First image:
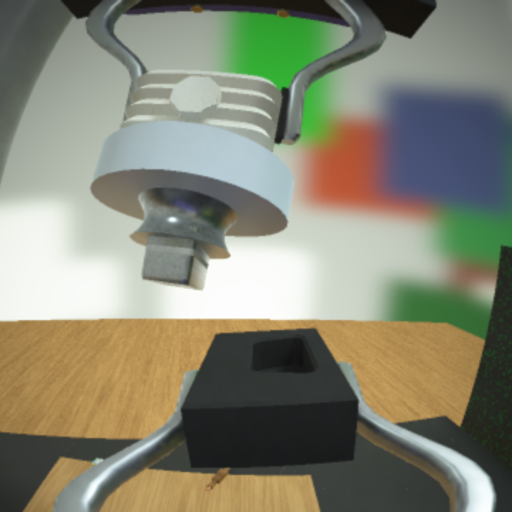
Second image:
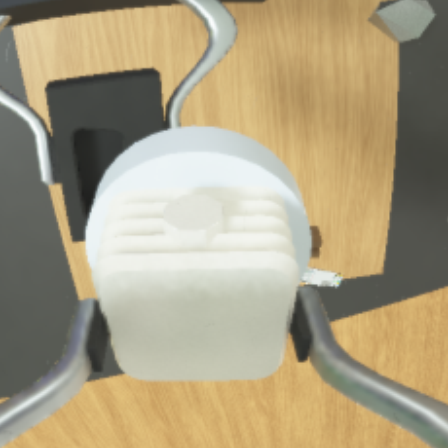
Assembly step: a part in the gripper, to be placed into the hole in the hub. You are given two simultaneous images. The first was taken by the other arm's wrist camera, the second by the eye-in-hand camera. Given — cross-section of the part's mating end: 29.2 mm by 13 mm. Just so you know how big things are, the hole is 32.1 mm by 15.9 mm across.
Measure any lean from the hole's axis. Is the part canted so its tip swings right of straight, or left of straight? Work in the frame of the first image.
Left
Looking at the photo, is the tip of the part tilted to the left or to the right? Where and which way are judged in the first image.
To the left.
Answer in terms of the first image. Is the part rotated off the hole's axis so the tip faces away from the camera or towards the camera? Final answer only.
Towards
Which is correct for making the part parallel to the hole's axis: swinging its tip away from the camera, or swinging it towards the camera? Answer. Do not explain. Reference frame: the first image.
Away
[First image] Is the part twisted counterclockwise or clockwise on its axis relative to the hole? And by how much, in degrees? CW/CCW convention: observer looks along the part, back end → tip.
Counterclockwise, 2°
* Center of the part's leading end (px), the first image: [174, 285]
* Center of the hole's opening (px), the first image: [279, 351]
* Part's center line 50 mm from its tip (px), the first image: [209, 121]
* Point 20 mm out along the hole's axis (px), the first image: [276, 280]
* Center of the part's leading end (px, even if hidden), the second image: [198, 181]
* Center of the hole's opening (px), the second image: [103, 174]
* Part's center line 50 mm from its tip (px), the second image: [197, 314]
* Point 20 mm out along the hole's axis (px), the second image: [106, 198]
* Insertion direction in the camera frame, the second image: [-0.16, -0.54, 0.83]
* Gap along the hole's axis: 21 mm
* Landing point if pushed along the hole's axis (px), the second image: [184, 158]
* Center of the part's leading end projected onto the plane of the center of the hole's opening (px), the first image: [183, 358]
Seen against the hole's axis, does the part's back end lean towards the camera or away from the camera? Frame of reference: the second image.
Away
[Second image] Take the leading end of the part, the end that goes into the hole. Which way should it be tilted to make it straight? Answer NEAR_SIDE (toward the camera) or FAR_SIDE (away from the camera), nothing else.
FAR_SIDE
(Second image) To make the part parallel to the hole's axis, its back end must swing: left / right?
Right
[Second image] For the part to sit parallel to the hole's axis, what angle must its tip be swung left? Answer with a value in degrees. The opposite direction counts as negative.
16
